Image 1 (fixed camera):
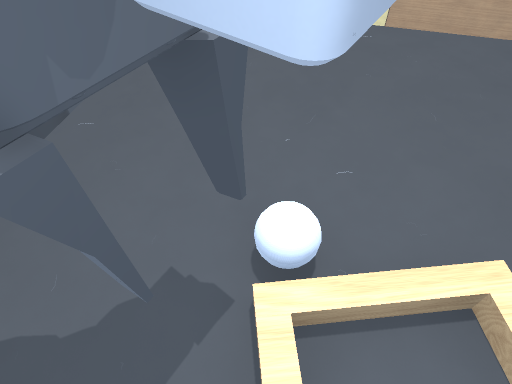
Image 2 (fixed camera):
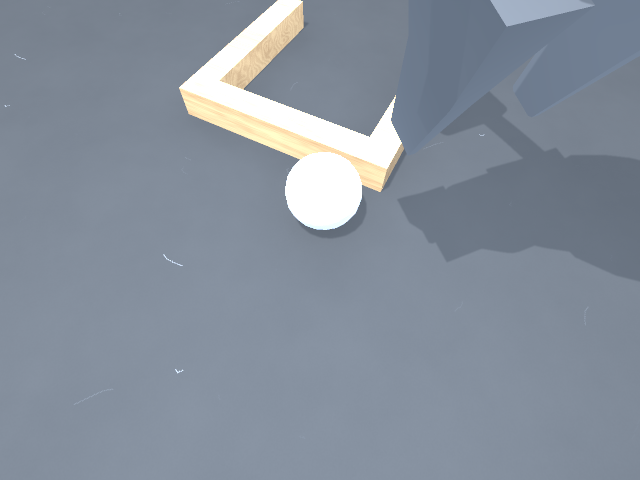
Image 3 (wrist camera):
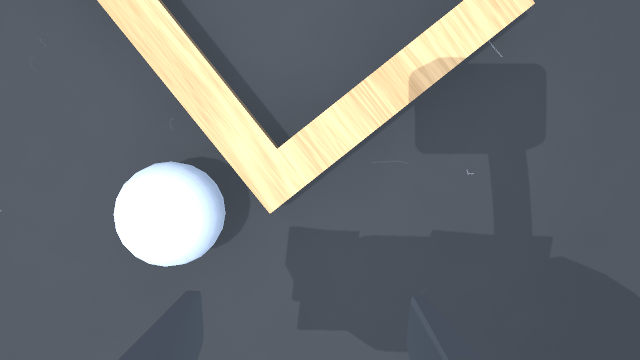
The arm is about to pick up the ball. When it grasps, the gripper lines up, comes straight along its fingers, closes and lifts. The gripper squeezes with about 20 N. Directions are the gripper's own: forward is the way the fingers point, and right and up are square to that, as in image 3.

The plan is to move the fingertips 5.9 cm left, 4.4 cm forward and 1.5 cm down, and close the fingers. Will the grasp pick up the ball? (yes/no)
no

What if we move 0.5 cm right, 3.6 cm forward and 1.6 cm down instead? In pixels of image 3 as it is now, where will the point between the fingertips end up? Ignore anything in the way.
(319, 292)

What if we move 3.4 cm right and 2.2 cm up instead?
(428, 253)

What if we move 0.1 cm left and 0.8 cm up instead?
(302, 294)

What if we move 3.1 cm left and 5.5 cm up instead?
(186, 130)

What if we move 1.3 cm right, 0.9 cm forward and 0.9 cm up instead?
(349, 274)
